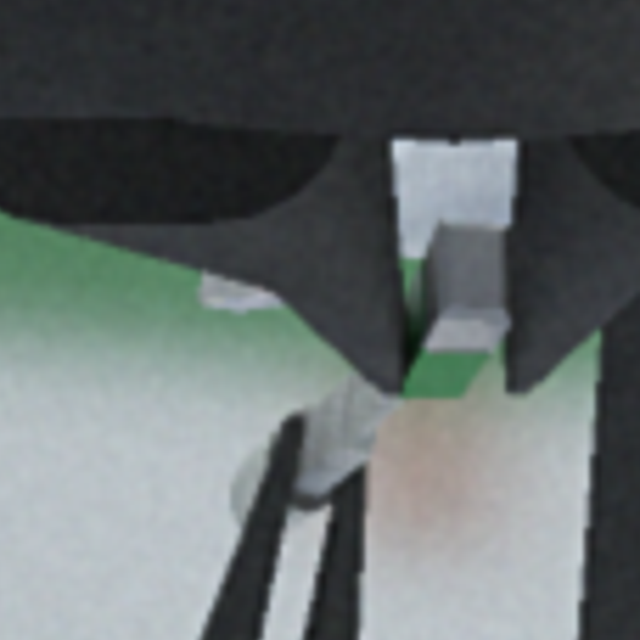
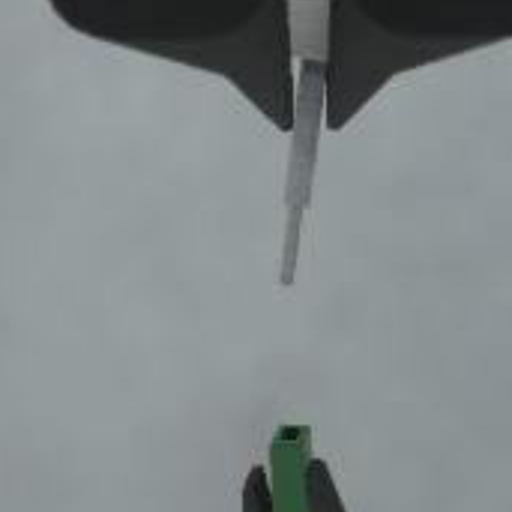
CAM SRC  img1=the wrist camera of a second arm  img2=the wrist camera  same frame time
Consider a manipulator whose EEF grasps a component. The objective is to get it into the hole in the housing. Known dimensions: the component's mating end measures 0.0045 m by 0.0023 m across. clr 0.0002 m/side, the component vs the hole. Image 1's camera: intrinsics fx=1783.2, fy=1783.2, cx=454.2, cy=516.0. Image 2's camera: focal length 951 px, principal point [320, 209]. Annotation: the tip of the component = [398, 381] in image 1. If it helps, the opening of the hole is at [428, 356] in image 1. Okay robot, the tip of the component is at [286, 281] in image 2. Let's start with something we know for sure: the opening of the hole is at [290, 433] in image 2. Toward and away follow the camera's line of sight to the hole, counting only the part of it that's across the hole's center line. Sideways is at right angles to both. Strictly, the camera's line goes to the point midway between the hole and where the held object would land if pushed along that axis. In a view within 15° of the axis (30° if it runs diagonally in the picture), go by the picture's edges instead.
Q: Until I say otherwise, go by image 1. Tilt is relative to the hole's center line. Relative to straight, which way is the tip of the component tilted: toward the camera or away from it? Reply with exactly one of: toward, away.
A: away
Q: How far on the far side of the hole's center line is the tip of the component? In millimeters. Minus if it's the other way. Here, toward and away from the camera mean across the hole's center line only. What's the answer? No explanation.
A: 4.0
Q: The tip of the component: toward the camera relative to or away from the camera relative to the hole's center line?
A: Away
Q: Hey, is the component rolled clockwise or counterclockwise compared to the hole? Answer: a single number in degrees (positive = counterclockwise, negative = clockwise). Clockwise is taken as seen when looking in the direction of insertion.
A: 9
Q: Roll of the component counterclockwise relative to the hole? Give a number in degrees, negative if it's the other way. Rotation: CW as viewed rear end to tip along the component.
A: 9
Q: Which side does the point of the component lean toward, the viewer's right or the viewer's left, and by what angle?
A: The viewer's right, 8°
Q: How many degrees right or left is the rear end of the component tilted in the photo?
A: 8° left.
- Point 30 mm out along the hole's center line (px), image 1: [385, 435]
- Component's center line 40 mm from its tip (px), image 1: [301, 466]
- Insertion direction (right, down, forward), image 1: [0.16, -0.18, -0.97]
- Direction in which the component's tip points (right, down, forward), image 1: [0.32, -0.19, -0.93]
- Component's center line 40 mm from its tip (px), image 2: [318, 30]
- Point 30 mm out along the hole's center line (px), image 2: [283, 253]
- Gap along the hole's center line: 24.2 mm
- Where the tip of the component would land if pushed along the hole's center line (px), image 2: [292, 422]
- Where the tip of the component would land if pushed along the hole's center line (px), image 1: [434, 310]
